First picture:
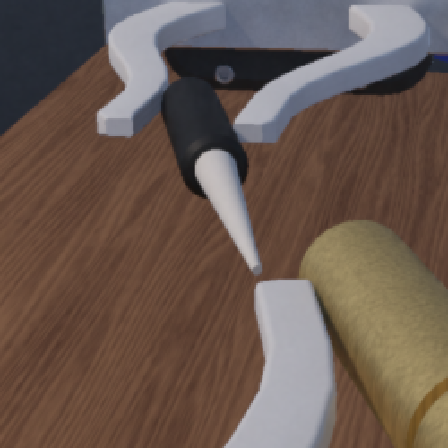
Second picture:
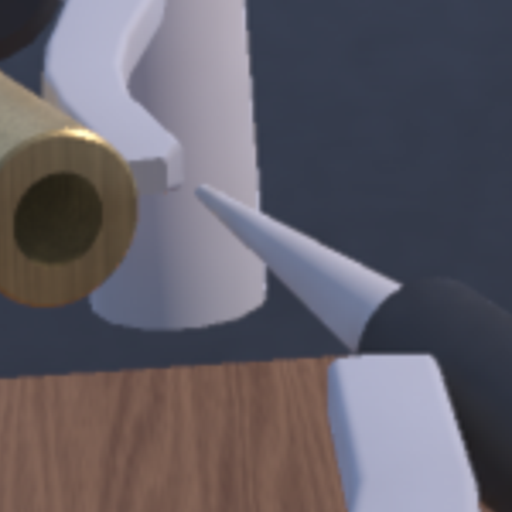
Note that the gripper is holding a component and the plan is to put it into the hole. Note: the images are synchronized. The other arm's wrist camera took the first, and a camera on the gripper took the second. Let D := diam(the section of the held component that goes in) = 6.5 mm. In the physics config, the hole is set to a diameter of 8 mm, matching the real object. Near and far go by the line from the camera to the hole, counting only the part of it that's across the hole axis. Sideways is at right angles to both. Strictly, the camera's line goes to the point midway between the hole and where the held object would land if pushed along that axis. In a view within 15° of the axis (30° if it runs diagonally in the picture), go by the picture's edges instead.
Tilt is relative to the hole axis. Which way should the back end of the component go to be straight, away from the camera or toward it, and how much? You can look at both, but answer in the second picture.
Away from the camera, 3.3 degrees.

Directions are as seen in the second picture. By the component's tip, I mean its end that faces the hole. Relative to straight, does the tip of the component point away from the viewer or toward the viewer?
away

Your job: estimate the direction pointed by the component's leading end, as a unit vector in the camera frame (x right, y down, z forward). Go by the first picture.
[0.08, 0.19, -0.98]

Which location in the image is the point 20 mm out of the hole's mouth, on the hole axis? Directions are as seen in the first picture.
(311, 218)

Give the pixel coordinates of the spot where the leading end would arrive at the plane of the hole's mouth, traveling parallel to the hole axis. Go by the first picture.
(260, 276)

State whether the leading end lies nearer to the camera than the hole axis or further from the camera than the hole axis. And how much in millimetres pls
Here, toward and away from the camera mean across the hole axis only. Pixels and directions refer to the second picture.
further, 9 mm

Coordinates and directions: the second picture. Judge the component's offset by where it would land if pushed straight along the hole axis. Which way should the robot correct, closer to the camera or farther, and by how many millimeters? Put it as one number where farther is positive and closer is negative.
-9 mm

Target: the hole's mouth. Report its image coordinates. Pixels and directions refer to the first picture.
(354, 274)

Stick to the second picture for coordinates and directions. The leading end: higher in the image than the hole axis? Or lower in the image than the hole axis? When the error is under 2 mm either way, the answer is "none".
higher

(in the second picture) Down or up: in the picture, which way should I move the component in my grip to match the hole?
down

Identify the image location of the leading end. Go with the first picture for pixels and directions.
(257, 270)

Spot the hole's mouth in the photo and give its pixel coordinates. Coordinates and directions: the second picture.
(58, 219)

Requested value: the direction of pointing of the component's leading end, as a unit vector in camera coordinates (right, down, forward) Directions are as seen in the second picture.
[-0.35, -0.09, 0.93]

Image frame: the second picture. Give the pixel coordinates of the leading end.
(202, 192)

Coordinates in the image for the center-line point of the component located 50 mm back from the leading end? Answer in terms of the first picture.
(205, 145)

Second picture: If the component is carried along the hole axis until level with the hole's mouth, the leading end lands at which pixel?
(192, 185)

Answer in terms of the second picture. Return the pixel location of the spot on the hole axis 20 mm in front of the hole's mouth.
(164, 298)

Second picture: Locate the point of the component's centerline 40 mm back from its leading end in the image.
(431, 358)

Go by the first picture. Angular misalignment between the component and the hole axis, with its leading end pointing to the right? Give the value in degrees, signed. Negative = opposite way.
-3.7

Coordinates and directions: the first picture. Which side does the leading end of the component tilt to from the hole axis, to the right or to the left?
left

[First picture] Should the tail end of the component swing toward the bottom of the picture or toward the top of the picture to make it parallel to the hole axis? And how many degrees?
down, 0.7°

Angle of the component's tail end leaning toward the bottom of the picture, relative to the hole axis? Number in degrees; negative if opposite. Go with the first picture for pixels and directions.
-0.7
